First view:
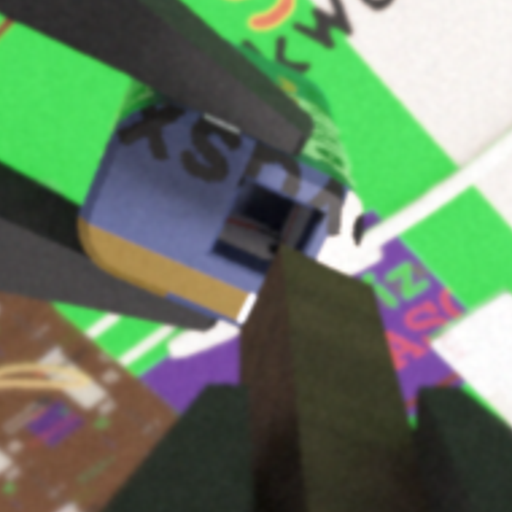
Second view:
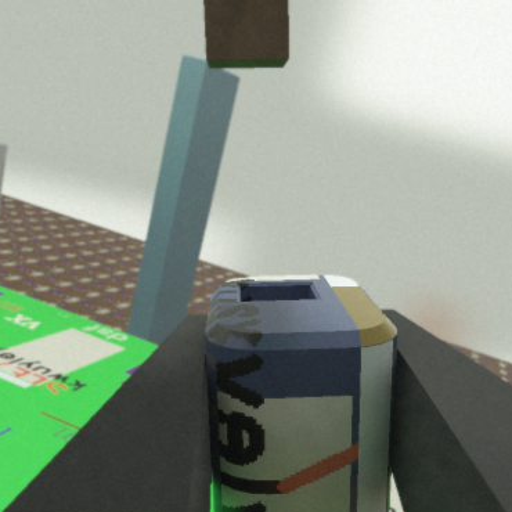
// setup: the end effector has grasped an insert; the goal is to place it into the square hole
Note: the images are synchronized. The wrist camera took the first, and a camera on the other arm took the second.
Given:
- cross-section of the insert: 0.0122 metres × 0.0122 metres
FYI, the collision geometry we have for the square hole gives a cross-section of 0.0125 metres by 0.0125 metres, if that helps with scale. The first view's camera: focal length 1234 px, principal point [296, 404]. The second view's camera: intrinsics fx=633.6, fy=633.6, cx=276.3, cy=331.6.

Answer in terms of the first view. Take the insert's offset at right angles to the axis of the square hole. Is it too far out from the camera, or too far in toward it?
Too far in toward the camera, 2 mm.
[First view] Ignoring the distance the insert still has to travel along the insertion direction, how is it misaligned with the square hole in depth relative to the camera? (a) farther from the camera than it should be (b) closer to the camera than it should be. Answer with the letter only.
b
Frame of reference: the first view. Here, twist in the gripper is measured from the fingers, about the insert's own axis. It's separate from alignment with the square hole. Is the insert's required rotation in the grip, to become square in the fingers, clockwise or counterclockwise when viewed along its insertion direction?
Counterclockwise
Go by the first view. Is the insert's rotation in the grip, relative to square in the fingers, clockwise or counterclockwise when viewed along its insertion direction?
Clockwise
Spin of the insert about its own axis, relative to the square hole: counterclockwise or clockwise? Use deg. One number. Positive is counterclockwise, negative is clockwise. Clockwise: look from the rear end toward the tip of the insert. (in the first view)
0
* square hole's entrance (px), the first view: [266, 234]
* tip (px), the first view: [305, 307]
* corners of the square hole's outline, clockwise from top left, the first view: [245, 179], [322, 214], [286, 286], [210, 253]
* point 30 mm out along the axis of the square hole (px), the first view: [271, 310]
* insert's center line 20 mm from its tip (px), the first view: [314, 377]
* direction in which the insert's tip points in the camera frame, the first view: [-0.04, -0.44, 0.90]
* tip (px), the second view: [247, 63]
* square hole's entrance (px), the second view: [276, 290]
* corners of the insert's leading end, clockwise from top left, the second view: [206, 59], [289, 58], [283, 67], [209, 68]
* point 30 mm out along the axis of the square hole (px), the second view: [274, 102]
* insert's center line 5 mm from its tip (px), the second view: [246, 28]
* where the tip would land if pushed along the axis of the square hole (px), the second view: [252, 288]
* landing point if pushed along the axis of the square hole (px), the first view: [293, 216]
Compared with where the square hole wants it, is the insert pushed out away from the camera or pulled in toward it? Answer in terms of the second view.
Pushed out
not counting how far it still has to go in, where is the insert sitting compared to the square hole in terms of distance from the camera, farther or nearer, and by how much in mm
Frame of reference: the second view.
farther, 2 mm
